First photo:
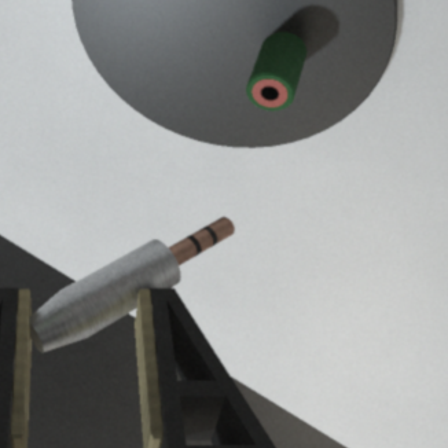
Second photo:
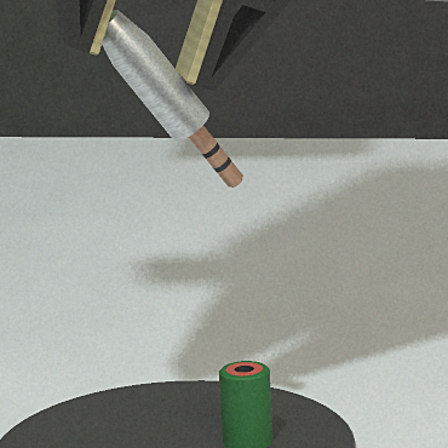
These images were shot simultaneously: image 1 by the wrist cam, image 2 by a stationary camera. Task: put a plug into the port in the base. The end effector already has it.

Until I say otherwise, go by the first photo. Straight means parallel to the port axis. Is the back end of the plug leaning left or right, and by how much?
Left, 34.5°
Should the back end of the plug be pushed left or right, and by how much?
Right, 34.5°
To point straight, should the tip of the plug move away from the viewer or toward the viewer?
away
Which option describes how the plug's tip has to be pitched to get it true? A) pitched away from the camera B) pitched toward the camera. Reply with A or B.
A
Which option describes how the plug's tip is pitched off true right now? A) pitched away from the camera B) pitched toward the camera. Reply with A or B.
B
